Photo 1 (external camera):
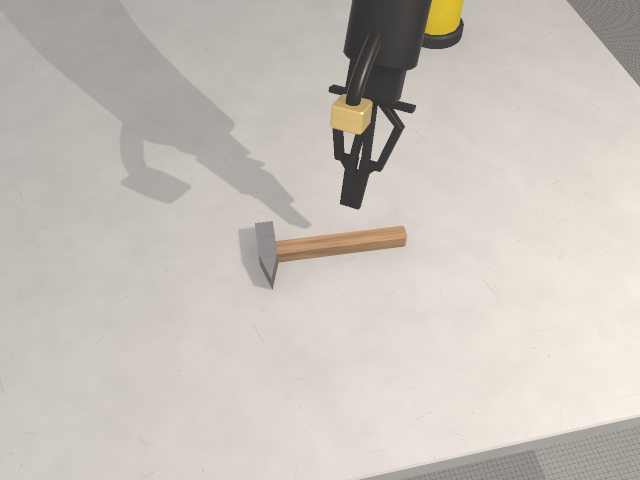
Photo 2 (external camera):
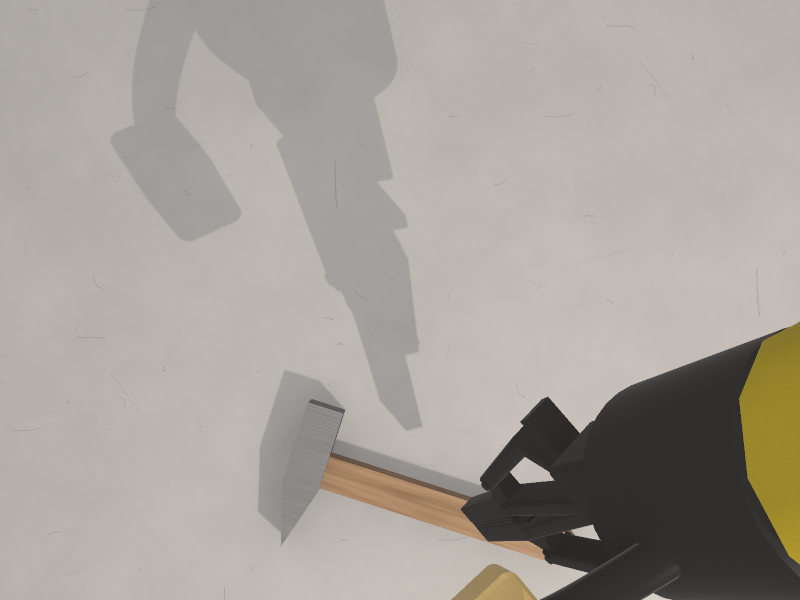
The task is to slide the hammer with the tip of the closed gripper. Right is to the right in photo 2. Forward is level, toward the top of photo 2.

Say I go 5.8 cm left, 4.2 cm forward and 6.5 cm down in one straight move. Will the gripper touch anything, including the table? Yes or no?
Yes
